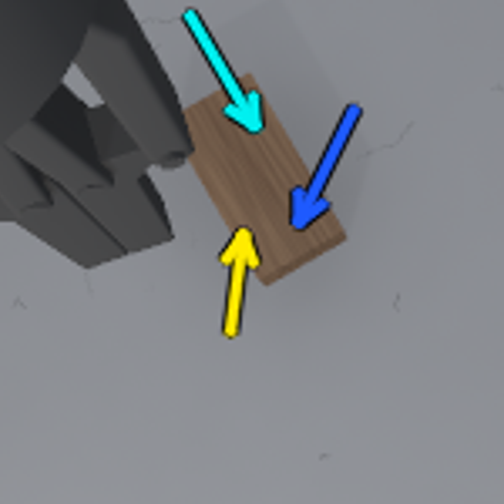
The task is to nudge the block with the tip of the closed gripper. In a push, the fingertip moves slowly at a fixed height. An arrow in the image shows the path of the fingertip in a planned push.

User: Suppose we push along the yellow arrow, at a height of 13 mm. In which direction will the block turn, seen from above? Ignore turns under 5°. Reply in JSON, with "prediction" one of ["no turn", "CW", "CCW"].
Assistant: {"prediction": "CCW"}
